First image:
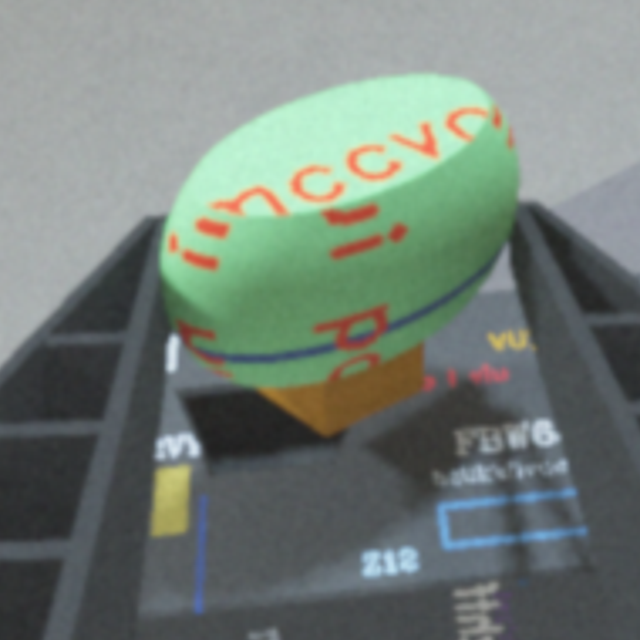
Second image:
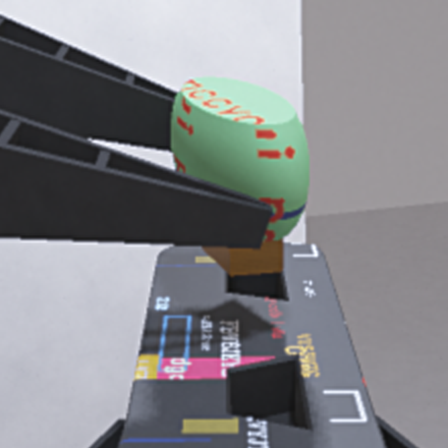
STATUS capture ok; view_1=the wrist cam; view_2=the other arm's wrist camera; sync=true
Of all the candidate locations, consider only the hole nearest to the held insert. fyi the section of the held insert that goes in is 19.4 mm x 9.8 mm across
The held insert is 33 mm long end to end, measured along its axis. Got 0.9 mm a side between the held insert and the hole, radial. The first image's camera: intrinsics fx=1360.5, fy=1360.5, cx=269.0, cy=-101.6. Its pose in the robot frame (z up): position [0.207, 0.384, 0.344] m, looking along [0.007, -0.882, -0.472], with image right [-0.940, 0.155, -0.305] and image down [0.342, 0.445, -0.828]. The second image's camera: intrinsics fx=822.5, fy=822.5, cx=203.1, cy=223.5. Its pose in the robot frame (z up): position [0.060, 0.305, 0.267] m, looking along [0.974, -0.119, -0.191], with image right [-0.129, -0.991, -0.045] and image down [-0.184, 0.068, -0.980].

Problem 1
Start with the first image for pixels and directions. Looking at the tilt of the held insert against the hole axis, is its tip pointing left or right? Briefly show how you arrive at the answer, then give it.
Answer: Tip at (351, 383)
30 mm back along its center line: (345, 164)
If it were straight, that would be at (311, 167)
The difference has a component of 33.8 px right
At about 10.23 px/mm, that's 33.8 / 10.23 = 3.3 mm
Its back end leans asin(3.3 / 30) = 6° that way, so its tip points left
Answer: Left

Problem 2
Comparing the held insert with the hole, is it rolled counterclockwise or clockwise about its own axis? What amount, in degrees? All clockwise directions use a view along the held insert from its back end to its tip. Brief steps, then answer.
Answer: Across its tip, its midline runs from (279, 416) to (420, 352)
Matched to the hole, that would run from (270, 386) to (433, 380)
So it's rolled about 27° counterclockwise
Answer: Counterclockwise, 27°

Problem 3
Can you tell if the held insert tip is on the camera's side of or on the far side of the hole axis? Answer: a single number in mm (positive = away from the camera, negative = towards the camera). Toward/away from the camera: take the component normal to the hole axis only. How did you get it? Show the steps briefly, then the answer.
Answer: The first image: tip at (351, 383), hole at (273, 422)
The second image: tip at (237, 257), hole at (254, 278)
Let g be the gap along the axis, d the offset away from the first image's camera, and s the offset to the right in the first image
s ≈ 9.4 mm
In the first image it looks 1.8 mm out along the axis: 0.66 g + 0.75 d - 0.03 s = 1.8
In the second image it looks -3.5 mm across the axis (right is positive): 0.99 d + 0.17 s = -3.5
Solving: g = 9.0 mm, d = -5.1 mm
Answer: -5.1

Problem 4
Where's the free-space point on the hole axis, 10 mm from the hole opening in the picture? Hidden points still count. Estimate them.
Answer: (258, 359)

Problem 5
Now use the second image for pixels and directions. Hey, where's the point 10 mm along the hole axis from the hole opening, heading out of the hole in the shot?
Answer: (254, 234)

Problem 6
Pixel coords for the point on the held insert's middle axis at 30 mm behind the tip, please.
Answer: (235, 113)

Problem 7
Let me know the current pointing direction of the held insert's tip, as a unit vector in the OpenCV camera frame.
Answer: [0.03, 0.90, 0.44]

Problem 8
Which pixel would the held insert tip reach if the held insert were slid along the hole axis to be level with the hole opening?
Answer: (237, 298)

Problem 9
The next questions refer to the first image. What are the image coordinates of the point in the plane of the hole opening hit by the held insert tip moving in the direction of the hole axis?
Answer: (362, 440)
